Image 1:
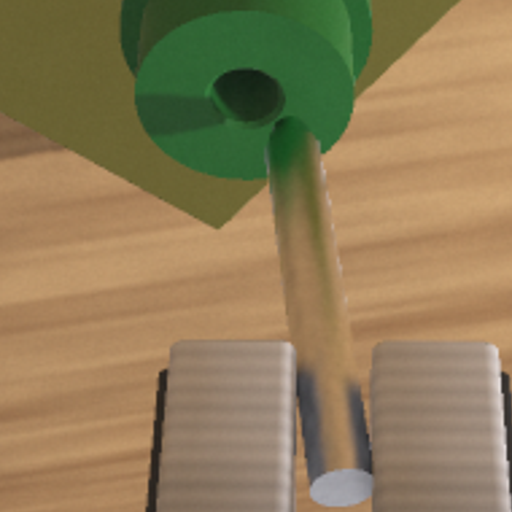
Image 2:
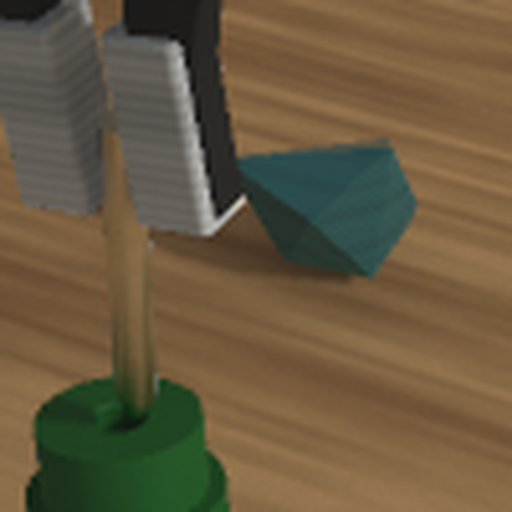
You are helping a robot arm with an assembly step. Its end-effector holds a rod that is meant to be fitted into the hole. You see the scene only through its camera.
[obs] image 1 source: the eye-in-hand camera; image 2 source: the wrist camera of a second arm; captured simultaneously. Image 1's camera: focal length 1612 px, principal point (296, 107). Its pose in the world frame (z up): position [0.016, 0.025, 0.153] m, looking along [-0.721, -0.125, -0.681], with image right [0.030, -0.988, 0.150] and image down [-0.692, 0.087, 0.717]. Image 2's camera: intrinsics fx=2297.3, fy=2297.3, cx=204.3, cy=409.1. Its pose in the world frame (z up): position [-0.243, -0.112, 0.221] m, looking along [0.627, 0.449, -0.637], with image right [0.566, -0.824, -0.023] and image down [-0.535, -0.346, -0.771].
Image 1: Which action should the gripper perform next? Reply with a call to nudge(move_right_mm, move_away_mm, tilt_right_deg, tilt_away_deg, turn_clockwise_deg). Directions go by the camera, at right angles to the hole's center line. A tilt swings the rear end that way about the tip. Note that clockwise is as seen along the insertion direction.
nudge(-3.9, -1.1, -6, -4, 0)
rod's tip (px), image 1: (289, 127)
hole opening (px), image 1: (244, 99)
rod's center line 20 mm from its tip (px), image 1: (316, 306)
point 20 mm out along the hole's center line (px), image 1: (241, 262)
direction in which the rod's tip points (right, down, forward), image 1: [-0.11, -0.69, 0.71]
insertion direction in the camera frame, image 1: [-0.01, -0.64, 0.76]
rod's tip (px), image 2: (138, 410)
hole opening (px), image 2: (118, 417)
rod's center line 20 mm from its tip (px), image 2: (128, 258)
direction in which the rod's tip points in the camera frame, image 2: [0.04, 0.81, 0.59]
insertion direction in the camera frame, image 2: [0.08, 0.86, 0.50]
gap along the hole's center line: 2.5 mm
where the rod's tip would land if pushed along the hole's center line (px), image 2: (140, 429)
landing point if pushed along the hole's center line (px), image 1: (288, 108)
